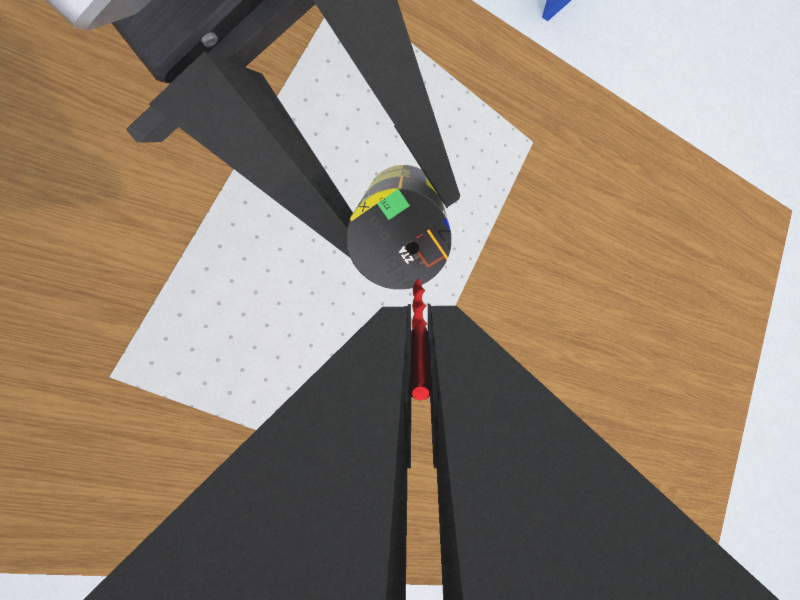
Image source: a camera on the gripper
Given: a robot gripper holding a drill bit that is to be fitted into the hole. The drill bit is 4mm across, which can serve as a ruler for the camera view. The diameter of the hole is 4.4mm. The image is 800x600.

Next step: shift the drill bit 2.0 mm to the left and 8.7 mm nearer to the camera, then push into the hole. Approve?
Yes. It's already straight, so go ahead.
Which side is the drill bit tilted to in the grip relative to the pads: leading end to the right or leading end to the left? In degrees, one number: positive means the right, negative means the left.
0
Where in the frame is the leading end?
(418, 284)
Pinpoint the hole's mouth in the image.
(412, 248)
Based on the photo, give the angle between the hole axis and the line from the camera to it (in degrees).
19°
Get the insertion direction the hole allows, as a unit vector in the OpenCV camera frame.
[0.02, -0.42, 0.91]
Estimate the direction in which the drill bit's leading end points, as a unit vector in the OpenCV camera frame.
[0.02, -0.41, 0.91]
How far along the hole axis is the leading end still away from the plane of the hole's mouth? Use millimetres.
9.2 mm
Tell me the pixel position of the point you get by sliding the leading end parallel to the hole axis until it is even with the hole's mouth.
(418, 273)
